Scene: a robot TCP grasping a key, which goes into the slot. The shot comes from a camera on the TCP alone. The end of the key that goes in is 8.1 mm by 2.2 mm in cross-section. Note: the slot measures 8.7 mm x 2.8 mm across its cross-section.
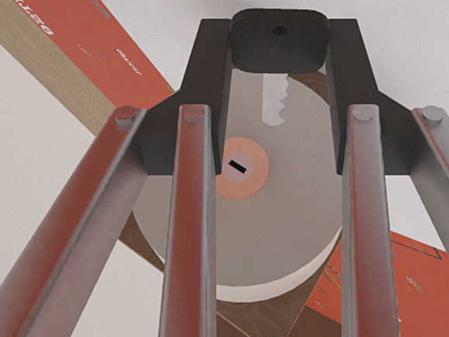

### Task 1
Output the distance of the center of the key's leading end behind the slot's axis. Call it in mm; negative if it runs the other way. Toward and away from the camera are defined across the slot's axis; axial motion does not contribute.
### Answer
-11.7
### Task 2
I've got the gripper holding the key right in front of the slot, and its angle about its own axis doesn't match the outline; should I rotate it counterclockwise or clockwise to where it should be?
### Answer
Rotate it 32.7° clockwise.
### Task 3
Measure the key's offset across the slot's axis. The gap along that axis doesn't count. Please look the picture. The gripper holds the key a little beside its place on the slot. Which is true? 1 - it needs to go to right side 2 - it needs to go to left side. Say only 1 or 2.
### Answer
2
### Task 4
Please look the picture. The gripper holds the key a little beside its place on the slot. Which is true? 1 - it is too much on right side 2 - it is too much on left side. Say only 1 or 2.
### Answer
1
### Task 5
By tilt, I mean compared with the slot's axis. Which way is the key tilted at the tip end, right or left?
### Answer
Left
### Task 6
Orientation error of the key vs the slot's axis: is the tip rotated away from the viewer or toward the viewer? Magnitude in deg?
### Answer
1.7° toward
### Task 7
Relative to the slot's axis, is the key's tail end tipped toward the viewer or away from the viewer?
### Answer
Away
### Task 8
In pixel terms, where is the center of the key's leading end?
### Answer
(273, 122)
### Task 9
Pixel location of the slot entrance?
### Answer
(237, 166)
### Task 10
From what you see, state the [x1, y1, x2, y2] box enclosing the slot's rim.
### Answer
[228, 159, 247, 174]
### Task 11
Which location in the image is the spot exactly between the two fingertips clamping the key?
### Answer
(278, 38)
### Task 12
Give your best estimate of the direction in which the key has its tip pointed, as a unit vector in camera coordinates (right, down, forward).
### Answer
[-0.04, 0.58, 0.81]
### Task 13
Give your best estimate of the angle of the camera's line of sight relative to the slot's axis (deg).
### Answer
21.1
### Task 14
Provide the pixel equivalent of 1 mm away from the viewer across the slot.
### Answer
2.1
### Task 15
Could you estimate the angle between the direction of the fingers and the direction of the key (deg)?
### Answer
73.9
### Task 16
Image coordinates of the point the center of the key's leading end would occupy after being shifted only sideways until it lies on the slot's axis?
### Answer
(227, 95)
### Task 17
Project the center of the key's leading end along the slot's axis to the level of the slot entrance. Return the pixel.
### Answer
(273, 188)
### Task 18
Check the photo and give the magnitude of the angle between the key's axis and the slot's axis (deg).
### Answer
2.3
